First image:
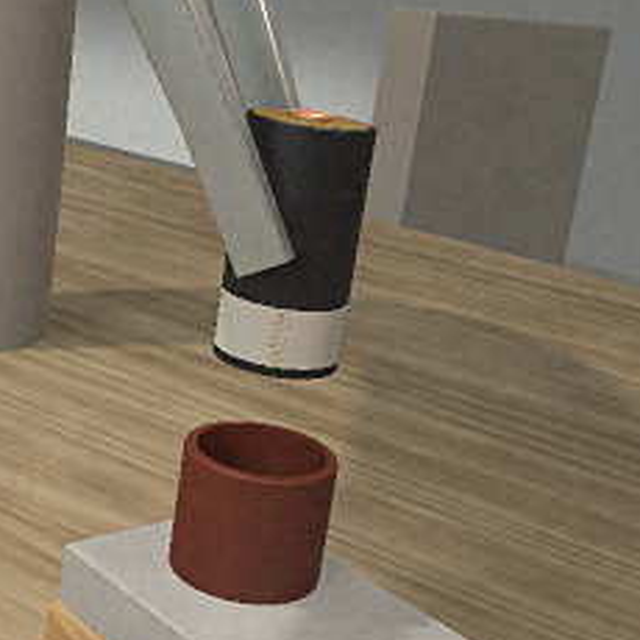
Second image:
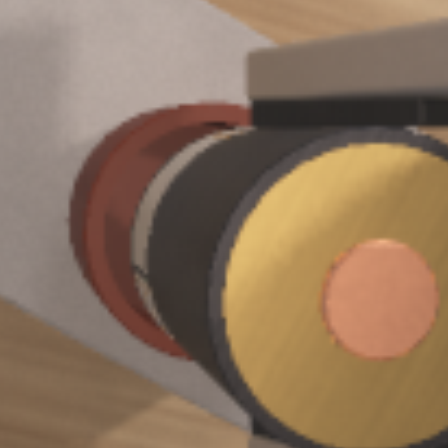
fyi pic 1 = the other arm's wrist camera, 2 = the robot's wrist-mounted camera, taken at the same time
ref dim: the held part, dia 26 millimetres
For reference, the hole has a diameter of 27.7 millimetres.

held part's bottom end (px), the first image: (275, 359)
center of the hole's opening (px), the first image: (261, 449)
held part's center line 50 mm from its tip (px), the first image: (311, 118)
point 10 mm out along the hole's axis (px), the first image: (268, 404)
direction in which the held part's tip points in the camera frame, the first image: [-0.13, 0.96, 0.25]
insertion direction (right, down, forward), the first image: [-0.13, 0.96, 0.25]
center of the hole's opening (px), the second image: (214, 233)
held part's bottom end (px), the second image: (246, 246)
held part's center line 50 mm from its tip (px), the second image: (377, 299)
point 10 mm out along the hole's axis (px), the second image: (229, 239)
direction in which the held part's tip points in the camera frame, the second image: [-0.27, 0.00, 0.96]
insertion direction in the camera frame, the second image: [-0.27, 0.00, 0.96]
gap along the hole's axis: 20 mm
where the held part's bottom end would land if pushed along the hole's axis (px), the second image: (214, 233)
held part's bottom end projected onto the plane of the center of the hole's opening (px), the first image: (261, 449)
